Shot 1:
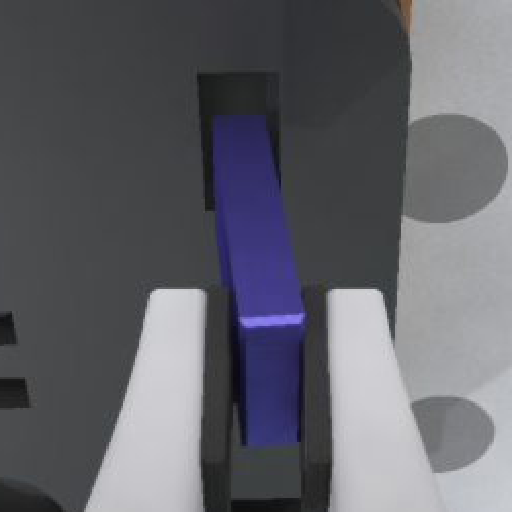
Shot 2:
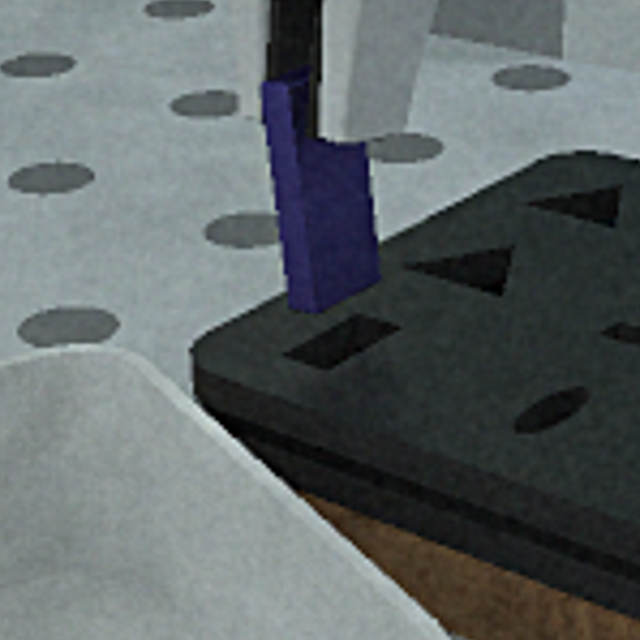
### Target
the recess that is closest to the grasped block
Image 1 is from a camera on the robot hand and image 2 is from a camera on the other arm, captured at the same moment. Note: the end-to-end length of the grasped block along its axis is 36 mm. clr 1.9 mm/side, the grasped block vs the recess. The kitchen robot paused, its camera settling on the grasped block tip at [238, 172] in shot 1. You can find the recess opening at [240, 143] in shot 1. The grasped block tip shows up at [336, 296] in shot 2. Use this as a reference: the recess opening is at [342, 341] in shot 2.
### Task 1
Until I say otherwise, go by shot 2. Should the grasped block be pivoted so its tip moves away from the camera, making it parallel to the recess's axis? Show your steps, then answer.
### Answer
Tip at [336, 296]
30 mm back along its center line: [313, 111]
If it were straight, that would be at [329, 114]
The difference has a component of 4.7 px away from the camera
At about 2.25 px/mm, that's 4.7 / 2.25 = 2.1 mm
Its tail end leans asin(2.1 / 30) = 4° that way, so its tip points toward the camera
So: yes

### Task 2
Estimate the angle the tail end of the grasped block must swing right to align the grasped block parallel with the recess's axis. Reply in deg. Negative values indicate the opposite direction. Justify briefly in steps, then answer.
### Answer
Tip at [336, 296]
30 mm back along its center line: [313, 111]
If it were straight, that would be at [329, 114]
The difference has a component of 15.5 px left
At about 6.54 px/mm, that's 15.5 / 6.54 = 2.4 mm
Its tail end leans asin(2.4 / 30) = 5° that way, so its tip points right
So: 5

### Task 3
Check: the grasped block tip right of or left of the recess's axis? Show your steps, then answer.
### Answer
Tip at [336, 296], recess at [342, 341]
Gap along the axis ≈ 8.4 mm
Pushed straight in, it lands at [337, 343]
Its miss has a component of 5.0 px left
Scale that way ≈ 6.13 px/mm
Offset = 5.0 / 6.13 = 0.8 mm
So: left

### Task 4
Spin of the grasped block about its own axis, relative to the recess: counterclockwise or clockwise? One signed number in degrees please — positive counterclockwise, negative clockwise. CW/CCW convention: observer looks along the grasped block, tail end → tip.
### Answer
-1

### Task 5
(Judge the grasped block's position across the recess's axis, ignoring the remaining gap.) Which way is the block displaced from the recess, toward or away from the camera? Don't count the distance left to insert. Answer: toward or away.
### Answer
toward

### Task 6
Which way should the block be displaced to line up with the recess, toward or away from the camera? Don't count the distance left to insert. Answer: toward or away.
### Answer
away
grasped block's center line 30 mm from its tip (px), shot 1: [265, 341]
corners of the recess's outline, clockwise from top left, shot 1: [196, 72], [278, 71], [280, 209], [205, 210]
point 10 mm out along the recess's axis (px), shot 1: [238, 189]
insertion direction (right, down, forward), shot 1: [0.00, -0.60, 0.80]
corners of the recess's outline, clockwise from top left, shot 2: [280, 355], [358, 312], [403, 327], [326, 371]
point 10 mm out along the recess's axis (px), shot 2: [340, 284]
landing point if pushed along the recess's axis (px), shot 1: [240, 135]
